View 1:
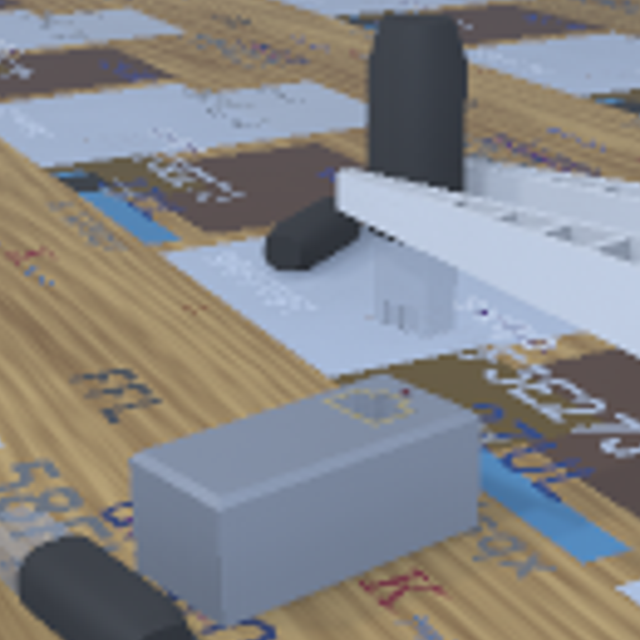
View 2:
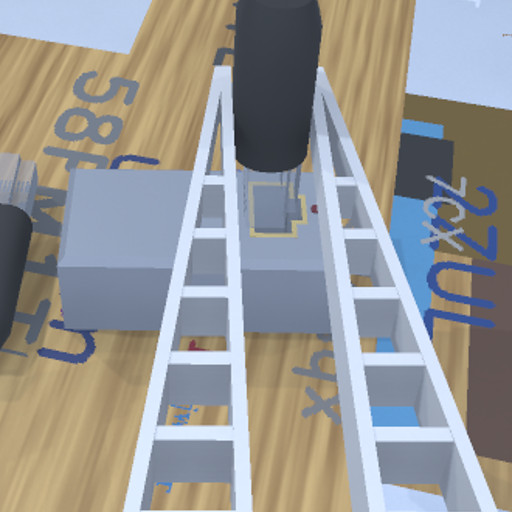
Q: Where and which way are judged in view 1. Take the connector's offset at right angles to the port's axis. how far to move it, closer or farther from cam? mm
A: farther, 13.9 mm
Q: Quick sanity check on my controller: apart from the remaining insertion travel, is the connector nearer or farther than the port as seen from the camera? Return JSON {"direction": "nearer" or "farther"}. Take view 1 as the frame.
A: {"direction": "nearer"}
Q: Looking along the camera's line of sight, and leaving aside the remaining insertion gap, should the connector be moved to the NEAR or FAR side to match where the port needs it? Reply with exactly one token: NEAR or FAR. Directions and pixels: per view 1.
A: FAR
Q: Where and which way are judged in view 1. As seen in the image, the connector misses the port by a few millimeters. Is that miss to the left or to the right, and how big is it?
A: To the right, 7.5 mm
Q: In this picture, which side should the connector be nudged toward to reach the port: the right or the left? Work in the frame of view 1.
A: It should be nudged toward the left.
